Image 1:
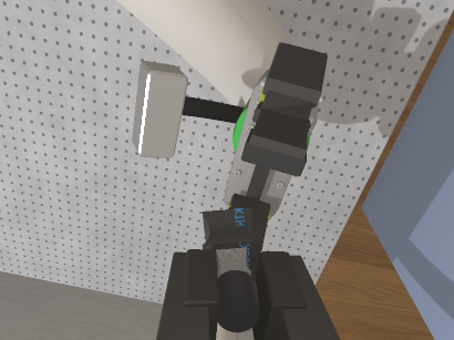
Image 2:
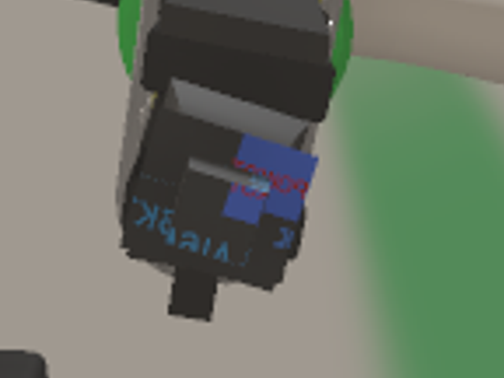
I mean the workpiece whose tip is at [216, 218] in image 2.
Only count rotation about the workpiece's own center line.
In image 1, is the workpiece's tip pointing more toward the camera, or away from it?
Away
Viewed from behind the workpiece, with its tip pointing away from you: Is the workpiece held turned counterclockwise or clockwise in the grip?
Counterclockwise
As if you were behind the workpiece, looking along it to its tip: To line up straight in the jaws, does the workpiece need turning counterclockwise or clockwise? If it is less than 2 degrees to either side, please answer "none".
Clockwise
